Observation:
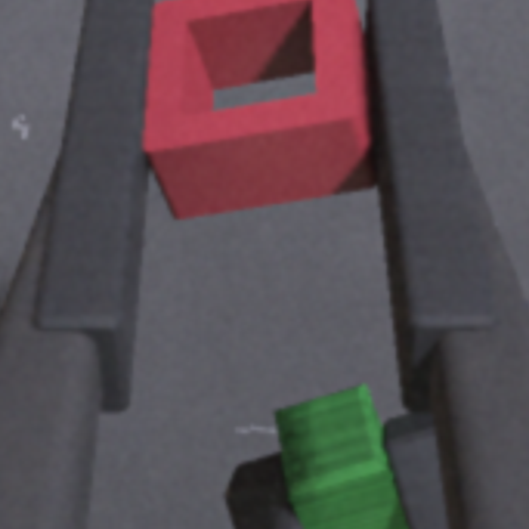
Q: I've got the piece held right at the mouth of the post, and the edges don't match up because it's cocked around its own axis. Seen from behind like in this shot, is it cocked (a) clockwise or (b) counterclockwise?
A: a
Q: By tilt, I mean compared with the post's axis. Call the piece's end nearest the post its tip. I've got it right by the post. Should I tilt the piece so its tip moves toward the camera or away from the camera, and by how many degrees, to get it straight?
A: Tip toward the camera, 3°
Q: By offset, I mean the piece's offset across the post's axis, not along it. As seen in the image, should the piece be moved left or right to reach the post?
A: Left
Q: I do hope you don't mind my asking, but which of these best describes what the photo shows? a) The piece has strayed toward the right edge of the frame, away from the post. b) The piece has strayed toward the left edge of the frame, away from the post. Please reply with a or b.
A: a
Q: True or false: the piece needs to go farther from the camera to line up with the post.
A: False
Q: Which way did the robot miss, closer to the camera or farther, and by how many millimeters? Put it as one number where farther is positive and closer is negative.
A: +10.8 mm
